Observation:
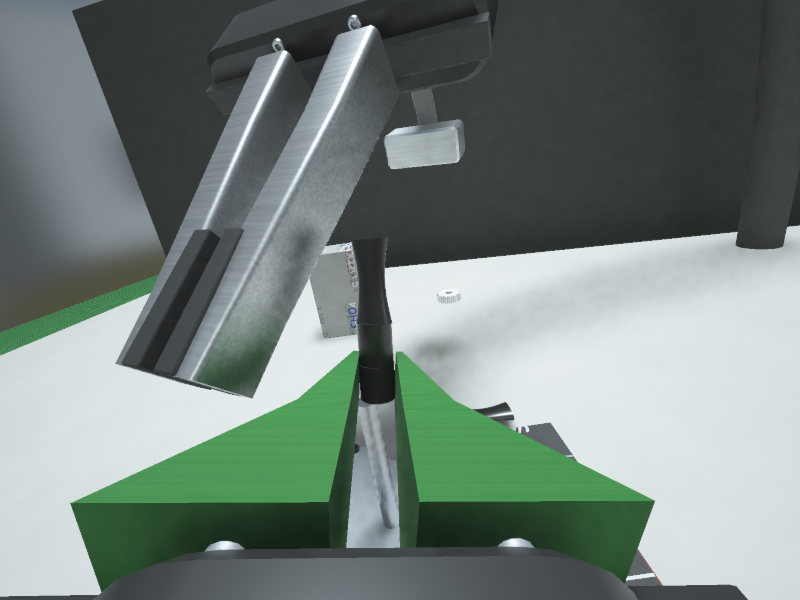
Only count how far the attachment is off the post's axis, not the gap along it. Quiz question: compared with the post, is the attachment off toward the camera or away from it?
Toward it
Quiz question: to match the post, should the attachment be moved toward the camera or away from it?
Away from it
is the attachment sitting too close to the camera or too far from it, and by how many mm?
too close to the camera, 13.8 mm
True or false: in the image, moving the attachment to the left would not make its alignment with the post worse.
True
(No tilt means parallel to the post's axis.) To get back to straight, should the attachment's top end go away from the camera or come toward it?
Toward
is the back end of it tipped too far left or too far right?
right
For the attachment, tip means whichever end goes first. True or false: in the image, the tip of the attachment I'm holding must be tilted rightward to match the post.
True
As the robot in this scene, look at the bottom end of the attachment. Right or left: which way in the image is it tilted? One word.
left
